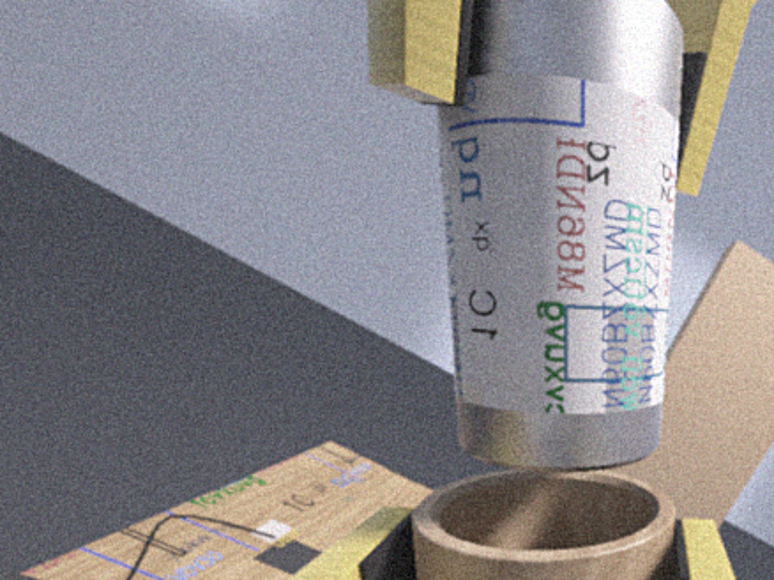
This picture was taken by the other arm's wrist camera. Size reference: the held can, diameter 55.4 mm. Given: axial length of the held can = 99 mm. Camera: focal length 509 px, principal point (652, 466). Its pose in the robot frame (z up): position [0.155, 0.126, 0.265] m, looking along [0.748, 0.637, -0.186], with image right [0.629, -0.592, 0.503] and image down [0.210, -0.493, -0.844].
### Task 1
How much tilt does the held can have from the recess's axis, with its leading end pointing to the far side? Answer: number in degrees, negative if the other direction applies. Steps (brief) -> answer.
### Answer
If it were straight, the held can would be seen about 76° from end-on
It's seen about 74° from end-on
Its back end leans 76 - 74 = 2° to the near side, so its leading end points to the far side
Answer: 2
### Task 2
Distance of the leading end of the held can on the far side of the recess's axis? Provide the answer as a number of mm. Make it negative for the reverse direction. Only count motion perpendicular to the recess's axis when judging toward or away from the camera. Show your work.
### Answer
Leading end at (562, 444), recess at (549, 502)
Gap along the axis ≈ 14.8 mm
Pushed straight in, it lands at (562, 493)
Its miss has a component of 9.1 px to the far side
Scale that way ≈ 1.19 px/mm
Offset = 9.1 / 1.19 = 7.6 mm
Answer: 7.6
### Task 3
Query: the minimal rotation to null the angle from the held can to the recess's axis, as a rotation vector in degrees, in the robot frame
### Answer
[-1, 1, -1]
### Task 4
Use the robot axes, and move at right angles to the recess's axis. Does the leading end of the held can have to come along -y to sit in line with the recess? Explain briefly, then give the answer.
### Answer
Move right ≈ -3.7 mm, along [0.76, -0.46, 0.46]
Move to the far side ≈ -7.6 mm, along [0.53, 0.85, -0.03]
y: -3.7 × -0.46 + -7.6 × 0.85 = -4.8 mm
Answer: Yes
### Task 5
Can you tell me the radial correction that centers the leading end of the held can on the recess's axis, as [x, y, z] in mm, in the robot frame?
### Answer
[-6.9, -4.7, -1.5]
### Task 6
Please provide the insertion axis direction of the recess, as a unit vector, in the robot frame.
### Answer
[0.38, -0.27, -0.89]
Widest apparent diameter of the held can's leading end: 184 px
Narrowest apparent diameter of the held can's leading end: 49 px
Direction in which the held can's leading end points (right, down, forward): [-0.05, 0.95, 0.31]
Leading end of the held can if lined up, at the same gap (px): (549, 450)
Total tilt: 2 deg
